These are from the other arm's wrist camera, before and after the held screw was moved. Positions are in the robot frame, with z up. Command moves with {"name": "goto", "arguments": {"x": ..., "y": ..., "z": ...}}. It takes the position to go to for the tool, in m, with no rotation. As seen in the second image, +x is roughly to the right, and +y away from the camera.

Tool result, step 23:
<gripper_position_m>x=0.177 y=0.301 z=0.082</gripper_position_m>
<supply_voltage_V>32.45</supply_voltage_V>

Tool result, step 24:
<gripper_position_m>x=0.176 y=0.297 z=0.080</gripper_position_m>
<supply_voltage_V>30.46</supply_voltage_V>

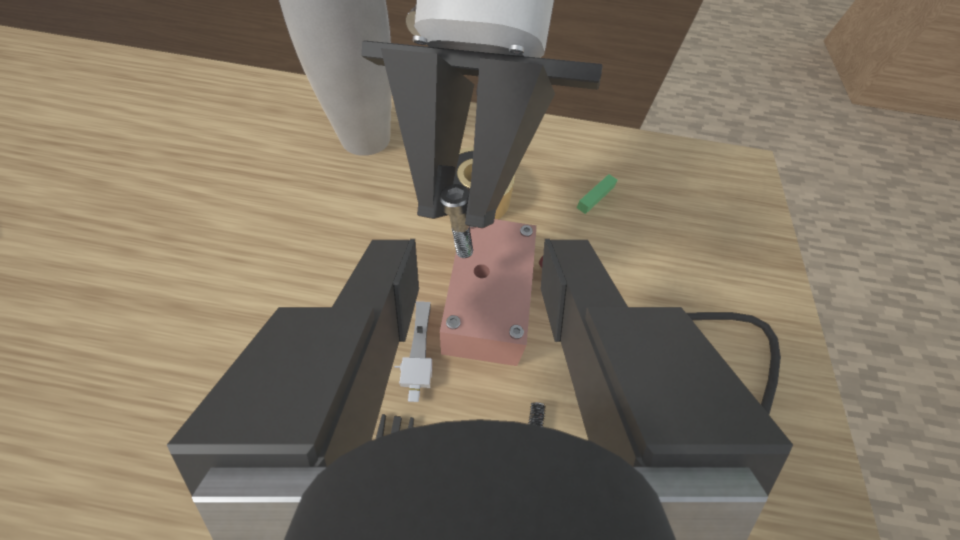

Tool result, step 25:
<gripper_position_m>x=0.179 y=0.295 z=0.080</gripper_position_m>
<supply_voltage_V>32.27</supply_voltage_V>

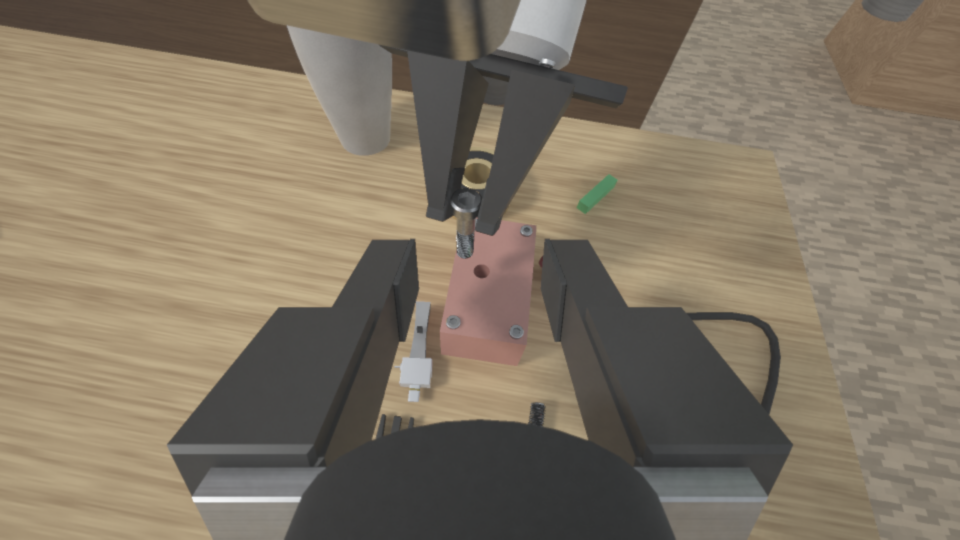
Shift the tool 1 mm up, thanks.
{"name": "goto", "arguments": {"x": 0.179, "y": 0.295, "z": 0.081}}
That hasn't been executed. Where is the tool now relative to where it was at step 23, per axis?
x=0.002 y=-0.006 z=-0.002
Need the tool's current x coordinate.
0.179
